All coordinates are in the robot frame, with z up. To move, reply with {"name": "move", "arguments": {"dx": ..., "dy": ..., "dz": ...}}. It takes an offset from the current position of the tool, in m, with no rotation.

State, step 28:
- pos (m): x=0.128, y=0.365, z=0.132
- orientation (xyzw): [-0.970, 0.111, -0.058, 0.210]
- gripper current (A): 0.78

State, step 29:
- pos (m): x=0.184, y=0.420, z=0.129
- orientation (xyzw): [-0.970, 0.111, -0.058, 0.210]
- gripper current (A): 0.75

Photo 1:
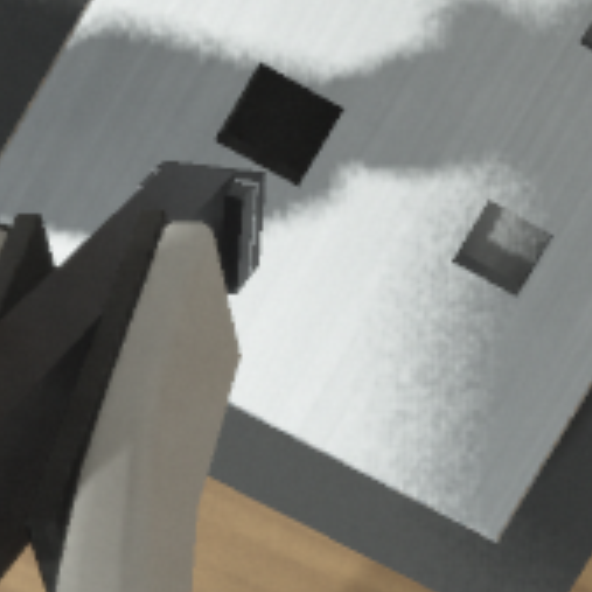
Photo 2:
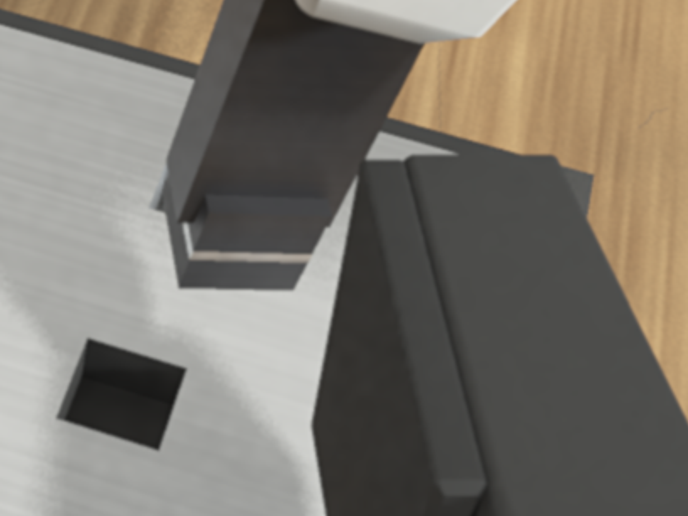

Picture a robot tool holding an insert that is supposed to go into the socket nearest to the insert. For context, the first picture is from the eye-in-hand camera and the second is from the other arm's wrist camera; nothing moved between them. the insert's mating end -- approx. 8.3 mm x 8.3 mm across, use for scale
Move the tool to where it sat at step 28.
{"name": "move", "arguments": {"dx": -0.056, "dy": -0.055, "dz": 0.003}}

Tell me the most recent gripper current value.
0.75 A

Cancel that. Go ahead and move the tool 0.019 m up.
{"name": "move", "arguments": {"dx": 0.000, "dy": 0.000, "dz": 0.019}}
